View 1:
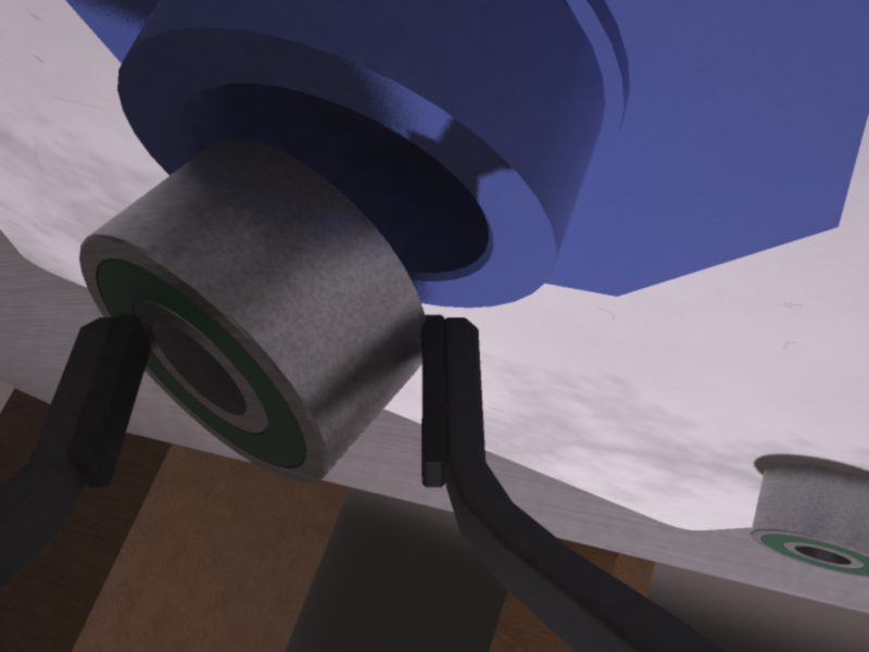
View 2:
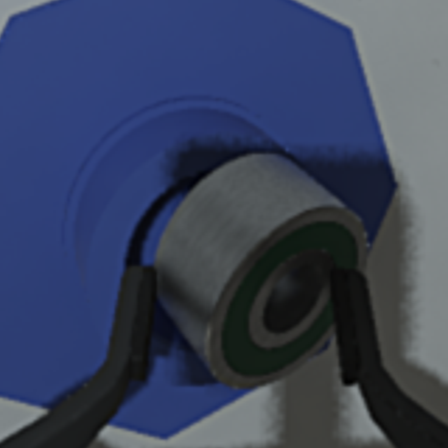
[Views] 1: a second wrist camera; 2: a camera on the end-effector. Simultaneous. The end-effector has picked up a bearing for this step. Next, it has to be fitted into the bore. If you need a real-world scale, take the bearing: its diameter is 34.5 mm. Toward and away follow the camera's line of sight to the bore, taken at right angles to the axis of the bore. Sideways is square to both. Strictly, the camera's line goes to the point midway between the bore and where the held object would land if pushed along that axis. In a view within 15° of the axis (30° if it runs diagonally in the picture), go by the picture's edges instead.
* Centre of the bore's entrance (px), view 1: (336, 197)
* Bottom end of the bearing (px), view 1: (307, 269)
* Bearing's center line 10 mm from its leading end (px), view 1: (247, 325)
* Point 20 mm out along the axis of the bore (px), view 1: (261, 361)
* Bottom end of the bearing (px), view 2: (235, 237)
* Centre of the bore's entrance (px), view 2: (215, 260)
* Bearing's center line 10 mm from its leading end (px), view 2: (267, 271)
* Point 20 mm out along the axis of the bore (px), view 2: (251, 315)
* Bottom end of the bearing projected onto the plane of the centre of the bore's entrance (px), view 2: (224, 222)
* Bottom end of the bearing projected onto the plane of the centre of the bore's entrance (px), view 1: (328, 222)

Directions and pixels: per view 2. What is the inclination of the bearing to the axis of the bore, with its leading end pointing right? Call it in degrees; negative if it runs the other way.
-6

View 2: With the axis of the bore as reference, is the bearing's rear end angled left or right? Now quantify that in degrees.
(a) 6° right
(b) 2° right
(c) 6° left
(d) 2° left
a

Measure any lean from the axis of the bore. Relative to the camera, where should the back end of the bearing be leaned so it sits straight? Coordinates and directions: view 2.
Toward the camera

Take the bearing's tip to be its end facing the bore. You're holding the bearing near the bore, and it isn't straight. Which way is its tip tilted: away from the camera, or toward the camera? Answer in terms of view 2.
toward

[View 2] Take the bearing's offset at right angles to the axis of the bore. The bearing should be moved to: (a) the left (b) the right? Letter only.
a

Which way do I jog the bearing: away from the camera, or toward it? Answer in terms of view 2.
away

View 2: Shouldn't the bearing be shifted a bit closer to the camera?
No

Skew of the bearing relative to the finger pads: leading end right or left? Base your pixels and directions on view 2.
Left
